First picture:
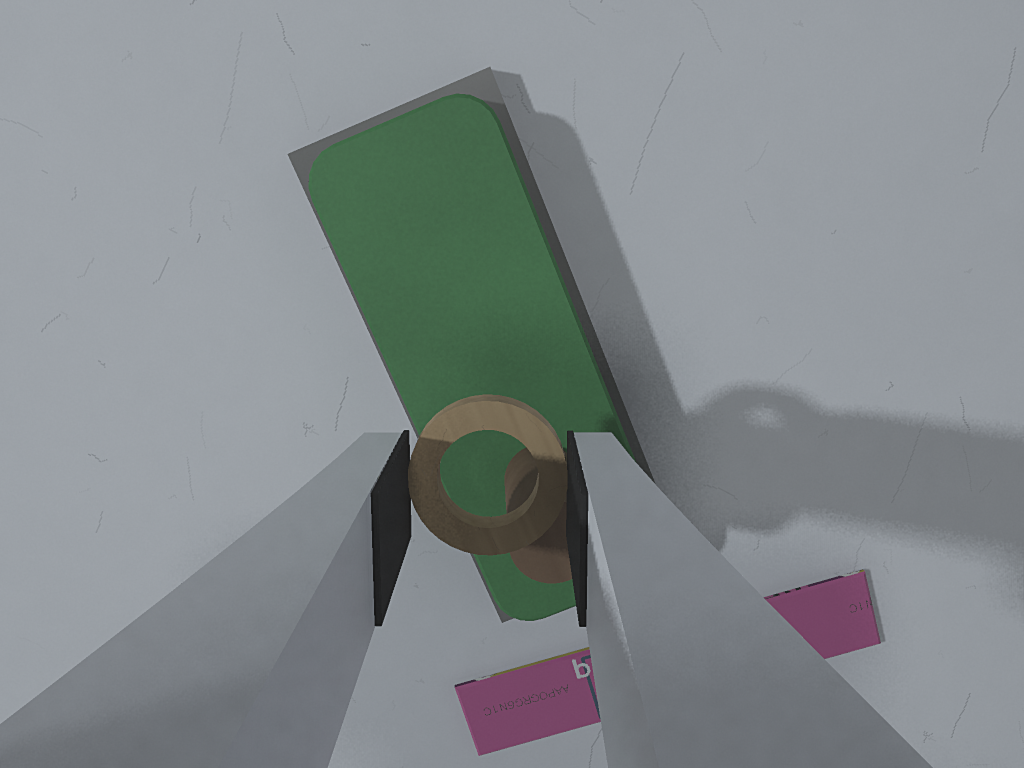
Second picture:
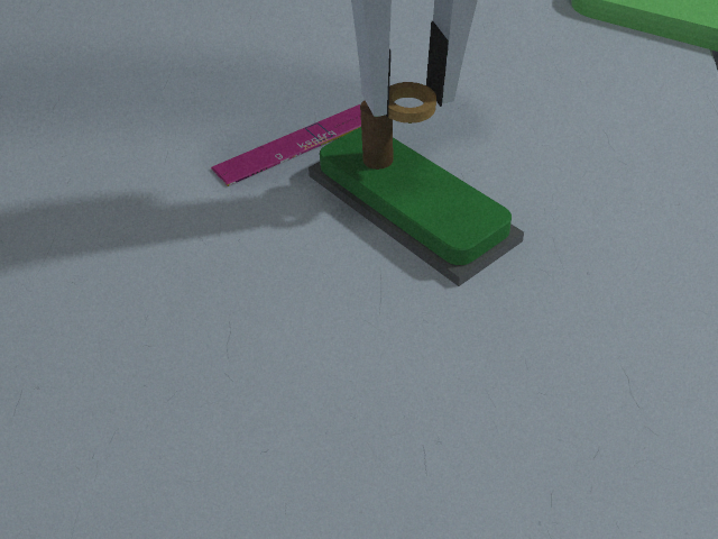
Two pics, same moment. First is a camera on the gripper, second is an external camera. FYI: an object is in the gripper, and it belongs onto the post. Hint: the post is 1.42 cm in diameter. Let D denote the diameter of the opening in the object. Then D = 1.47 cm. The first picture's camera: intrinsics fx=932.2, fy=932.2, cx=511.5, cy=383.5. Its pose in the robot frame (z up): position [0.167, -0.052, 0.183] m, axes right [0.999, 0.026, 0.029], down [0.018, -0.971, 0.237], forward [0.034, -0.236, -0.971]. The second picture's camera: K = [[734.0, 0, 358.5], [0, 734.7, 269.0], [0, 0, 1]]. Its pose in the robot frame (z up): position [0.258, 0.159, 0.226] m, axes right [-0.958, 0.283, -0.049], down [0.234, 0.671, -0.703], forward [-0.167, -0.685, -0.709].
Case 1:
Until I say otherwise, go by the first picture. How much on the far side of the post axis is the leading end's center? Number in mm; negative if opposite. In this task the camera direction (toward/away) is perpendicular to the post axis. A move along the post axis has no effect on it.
-15.0
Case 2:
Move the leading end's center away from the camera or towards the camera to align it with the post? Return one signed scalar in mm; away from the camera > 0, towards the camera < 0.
15.0
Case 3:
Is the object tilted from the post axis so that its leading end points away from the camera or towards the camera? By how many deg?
away, 3.3°
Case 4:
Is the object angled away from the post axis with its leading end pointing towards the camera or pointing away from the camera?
away
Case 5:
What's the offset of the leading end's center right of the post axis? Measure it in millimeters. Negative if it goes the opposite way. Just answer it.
-8.6
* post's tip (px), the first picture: (552, 542)
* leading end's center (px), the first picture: (488, 469)
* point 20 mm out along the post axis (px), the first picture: (563, 600)
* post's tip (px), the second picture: (376, 105)
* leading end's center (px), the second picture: (408, 107)
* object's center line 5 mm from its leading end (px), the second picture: (409, 97)
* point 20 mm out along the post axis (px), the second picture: (374, 65)
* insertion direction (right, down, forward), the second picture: [0.05, 0.70, 0.71]
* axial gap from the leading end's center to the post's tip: 5.0 mm
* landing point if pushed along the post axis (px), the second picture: (408, 117)
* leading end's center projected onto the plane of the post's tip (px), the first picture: (488, 459)
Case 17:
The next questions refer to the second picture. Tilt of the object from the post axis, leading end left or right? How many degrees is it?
left, 3.0°
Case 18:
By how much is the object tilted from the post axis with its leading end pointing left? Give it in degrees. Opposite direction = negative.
3.0
